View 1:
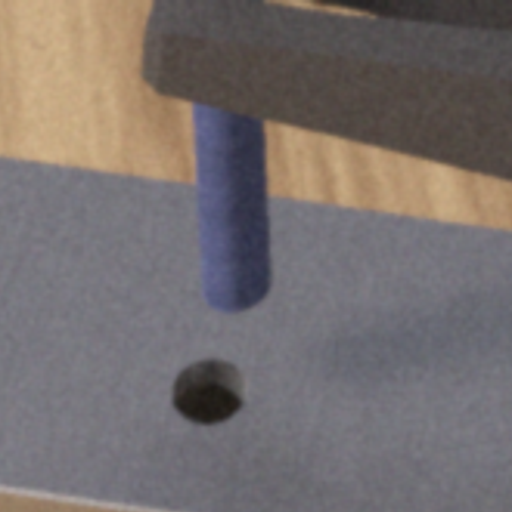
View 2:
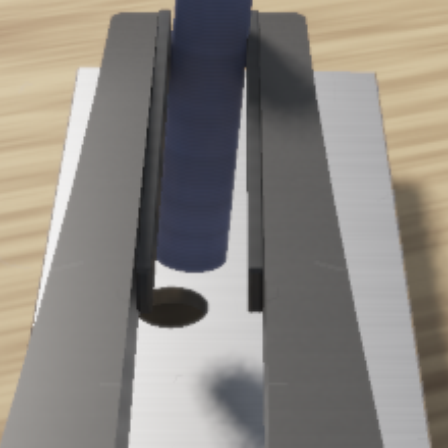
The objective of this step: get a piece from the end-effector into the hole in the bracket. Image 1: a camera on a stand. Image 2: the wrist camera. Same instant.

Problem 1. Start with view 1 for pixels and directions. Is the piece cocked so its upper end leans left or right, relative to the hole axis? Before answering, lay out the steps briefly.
Lower end at (236, 285)
10 mm back along its center line: (232, 195)
If it were straight, that would be at (243, 200)
The difference has a component of 10.7 px left
At about 10.57 px/mm, that's 10.7 / 10.57 = 1.0 mm
Its upper end leans asin(1.0 / 10) = 6° that way, so its lower end points right
Final answer: Left
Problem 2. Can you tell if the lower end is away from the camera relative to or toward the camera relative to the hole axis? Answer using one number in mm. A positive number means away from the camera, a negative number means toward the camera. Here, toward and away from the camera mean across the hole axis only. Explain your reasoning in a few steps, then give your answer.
View 1: lower end at (236, 285), hole at (209, 391)
View 2: lower end at (190, 255), hole at (171, 307)
Let g be the gap along the axis, d the offset away from view 1's camera, and s the offset to the right in view 1
s ≈ 1.9 mm
In view 1 it looks 10.4 mm out along the axis: 0.79 g + 0.62 d = 10.4
In view 2 it looks 2.6 mm across the axis (right is positive): 1.0 d + 0.08 s = 2.6
Solving: g = 11.2 mm, d = 2.4 mm
Final answer: 2.4
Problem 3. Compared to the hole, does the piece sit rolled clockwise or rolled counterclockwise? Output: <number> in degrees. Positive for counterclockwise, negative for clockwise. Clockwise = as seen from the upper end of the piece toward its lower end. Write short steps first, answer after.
Across its lower end, its midline runs from (202, 283) to (270, 287)
Matched to the hole, that would run from (202, 283) to (270, 287)
So it's rolled about 0°
Final answer: 0
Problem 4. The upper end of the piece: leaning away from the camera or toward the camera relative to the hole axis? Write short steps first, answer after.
If it were straight, the piece would be seen about 53° from end-on
It's seen about 58° from end-on
Its upper end leans 58 - 53 = 5° away from the camera, so its lower end points toward the camera
Final answer: Away
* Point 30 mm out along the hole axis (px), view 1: (227, 136)
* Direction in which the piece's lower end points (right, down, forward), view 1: [0.04, 0.76, 0.65]
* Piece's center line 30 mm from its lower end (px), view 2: (208, 65)
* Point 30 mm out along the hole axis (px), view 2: (172, 140)
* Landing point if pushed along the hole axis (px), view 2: (190, 316)
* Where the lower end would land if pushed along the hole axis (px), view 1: (229, 377)
